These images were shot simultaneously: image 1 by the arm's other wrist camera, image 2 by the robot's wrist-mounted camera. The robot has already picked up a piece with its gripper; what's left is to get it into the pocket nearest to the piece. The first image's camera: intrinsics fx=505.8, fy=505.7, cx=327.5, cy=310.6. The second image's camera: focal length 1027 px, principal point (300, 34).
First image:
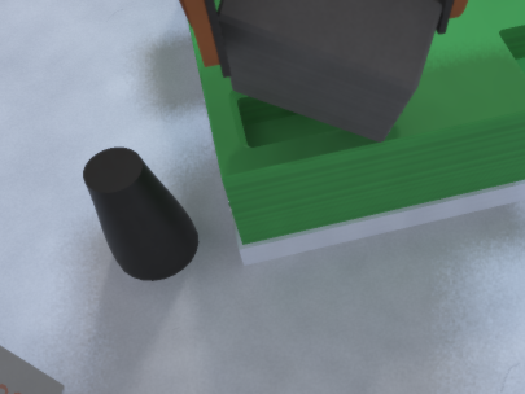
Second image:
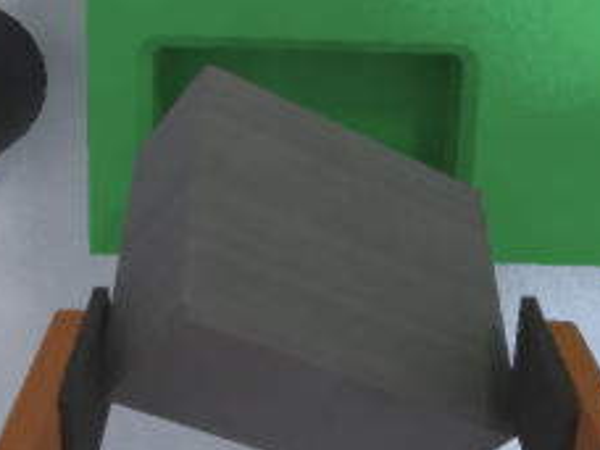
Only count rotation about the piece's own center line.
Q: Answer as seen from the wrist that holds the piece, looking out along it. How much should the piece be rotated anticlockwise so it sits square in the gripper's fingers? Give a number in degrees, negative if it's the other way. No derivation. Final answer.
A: 31

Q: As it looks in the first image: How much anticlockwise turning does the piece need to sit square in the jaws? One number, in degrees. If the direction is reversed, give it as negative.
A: 31

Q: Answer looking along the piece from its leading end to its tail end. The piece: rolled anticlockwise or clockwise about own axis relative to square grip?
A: Anticlockwise

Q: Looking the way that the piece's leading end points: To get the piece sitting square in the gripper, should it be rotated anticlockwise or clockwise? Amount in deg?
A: 31° anticlockwise
